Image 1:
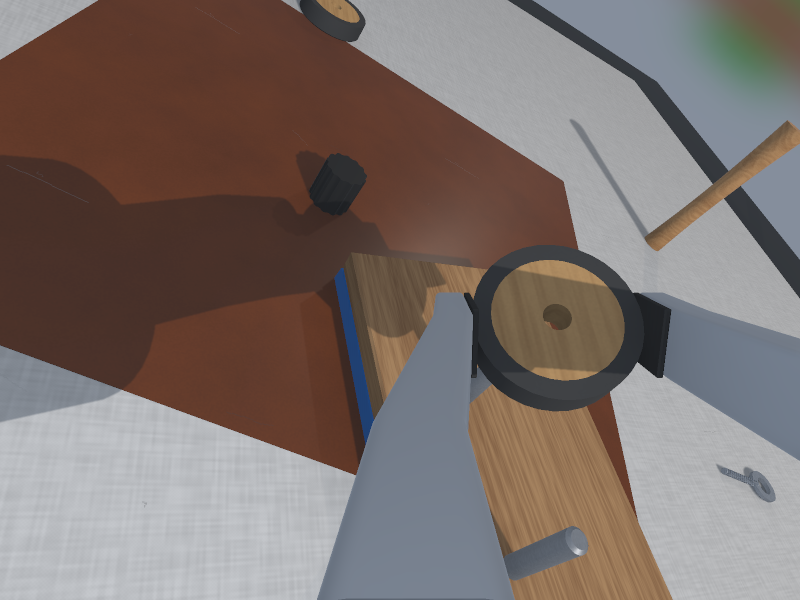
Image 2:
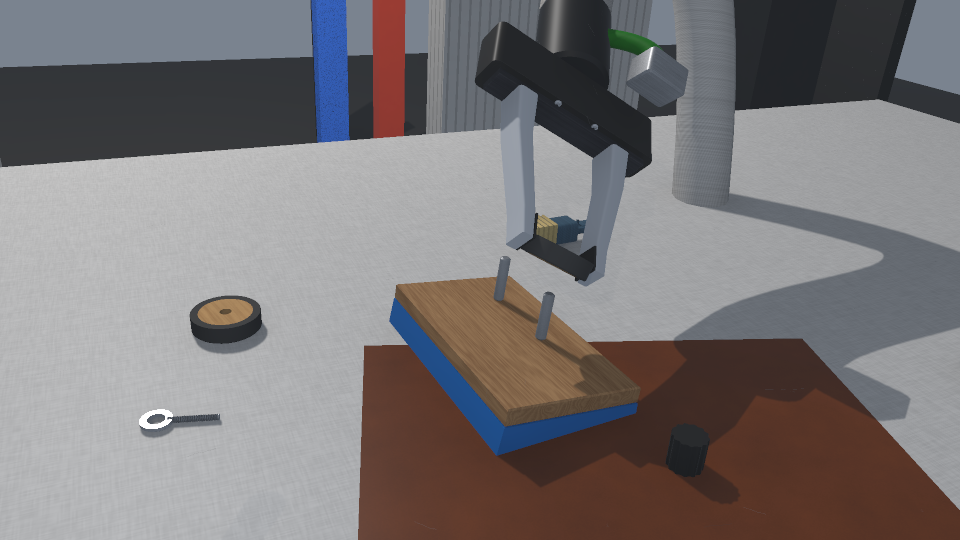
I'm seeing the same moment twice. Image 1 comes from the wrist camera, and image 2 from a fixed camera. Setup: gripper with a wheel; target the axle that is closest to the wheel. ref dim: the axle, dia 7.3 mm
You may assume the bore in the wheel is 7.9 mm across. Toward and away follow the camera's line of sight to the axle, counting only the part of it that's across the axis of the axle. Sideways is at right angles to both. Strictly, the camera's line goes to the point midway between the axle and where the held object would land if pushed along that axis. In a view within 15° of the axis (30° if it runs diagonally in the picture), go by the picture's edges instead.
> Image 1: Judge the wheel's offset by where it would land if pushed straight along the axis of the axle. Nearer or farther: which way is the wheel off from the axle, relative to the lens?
Nearer

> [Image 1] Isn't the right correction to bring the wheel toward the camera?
No

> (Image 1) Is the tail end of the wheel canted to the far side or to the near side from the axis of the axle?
near side

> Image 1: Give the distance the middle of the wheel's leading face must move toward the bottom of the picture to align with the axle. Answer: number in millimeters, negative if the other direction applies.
-3

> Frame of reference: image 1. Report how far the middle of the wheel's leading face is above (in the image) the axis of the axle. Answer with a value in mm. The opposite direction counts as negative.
-3
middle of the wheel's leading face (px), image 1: (546, 333)
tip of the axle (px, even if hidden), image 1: (508, 353)
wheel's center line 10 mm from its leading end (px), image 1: (555, 319)
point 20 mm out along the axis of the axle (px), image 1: (546, 318)
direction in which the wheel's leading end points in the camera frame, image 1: [0.00, 0.45, 0.89]
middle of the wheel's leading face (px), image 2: (552, 264)
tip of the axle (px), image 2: (549, 293)
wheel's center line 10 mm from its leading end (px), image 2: (559, 250)
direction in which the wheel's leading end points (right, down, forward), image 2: [-0.46, 0.89, 0.03]
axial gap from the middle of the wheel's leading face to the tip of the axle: 18 mm
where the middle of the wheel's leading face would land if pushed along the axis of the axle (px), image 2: (546, 290)
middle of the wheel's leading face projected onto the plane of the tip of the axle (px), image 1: (512, 364)
